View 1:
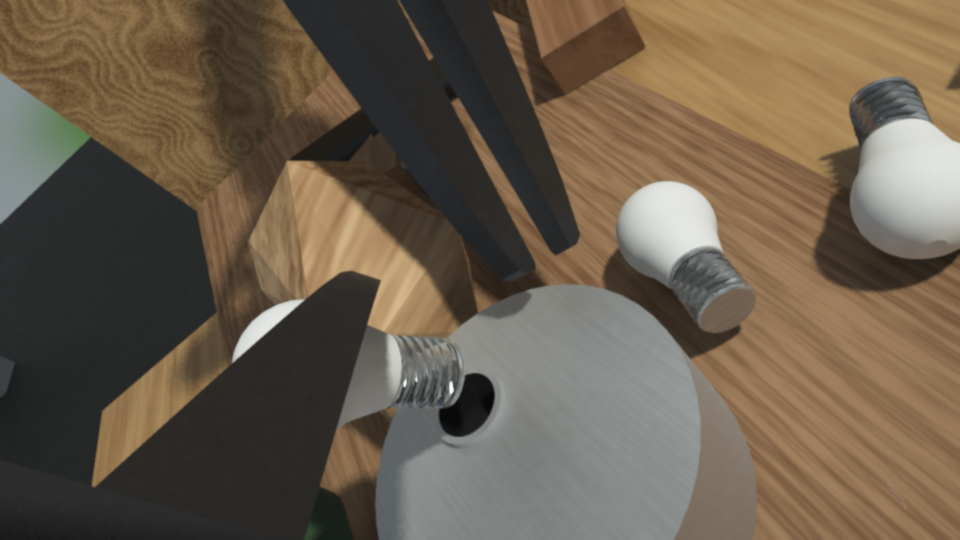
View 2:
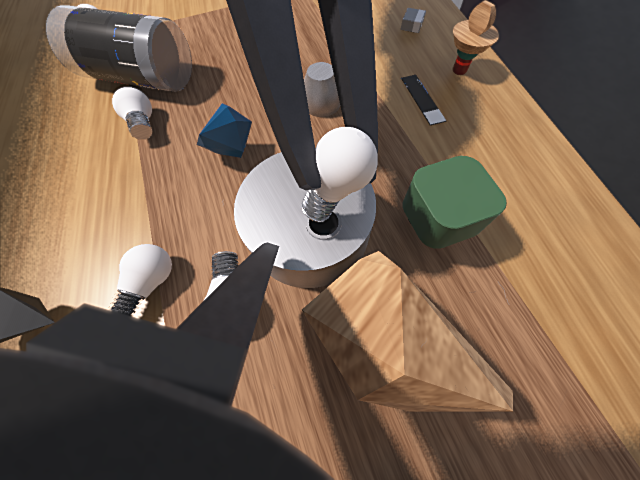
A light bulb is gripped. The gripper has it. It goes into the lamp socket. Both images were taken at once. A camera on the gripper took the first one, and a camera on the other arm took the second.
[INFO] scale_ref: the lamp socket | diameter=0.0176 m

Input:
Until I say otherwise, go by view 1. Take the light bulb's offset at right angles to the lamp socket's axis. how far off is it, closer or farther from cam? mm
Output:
closer, 3 mm
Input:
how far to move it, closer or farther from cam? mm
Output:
farther, 3 mm
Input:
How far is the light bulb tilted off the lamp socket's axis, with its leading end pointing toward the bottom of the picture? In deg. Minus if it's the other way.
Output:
-28
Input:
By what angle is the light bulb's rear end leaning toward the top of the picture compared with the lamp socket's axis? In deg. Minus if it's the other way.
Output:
-28
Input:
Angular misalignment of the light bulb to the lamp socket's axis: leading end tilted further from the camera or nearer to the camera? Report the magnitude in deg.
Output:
Nearer, 7°
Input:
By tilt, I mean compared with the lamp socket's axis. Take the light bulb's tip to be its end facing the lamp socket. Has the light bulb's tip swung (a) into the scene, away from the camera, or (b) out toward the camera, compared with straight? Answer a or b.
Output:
b
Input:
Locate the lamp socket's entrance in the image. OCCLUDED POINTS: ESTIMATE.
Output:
(466,404)
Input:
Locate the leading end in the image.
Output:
(447,372)
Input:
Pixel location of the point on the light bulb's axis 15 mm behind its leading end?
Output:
(391,371)
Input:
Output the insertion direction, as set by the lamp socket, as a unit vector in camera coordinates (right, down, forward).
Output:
[0.56, 0.53, 0.64]
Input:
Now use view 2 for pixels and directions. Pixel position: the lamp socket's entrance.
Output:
(323,222)
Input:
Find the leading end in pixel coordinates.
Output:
(314,210)
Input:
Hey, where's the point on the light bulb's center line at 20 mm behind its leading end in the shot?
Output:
(330,184)
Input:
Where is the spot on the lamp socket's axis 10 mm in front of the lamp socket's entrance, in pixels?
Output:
(323,213)
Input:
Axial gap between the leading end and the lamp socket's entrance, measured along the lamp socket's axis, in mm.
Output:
14 mm
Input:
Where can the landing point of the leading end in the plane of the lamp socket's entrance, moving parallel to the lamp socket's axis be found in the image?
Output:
(316,222)
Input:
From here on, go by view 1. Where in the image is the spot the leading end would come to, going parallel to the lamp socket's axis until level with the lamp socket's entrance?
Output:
(480,397)
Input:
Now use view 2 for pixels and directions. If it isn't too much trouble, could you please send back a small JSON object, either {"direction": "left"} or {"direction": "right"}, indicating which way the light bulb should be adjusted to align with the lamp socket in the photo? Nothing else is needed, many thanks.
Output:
{"direction": "right"}
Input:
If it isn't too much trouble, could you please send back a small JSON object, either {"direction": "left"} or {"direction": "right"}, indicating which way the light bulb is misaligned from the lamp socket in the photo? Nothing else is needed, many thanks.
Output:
{"direction": "left"}
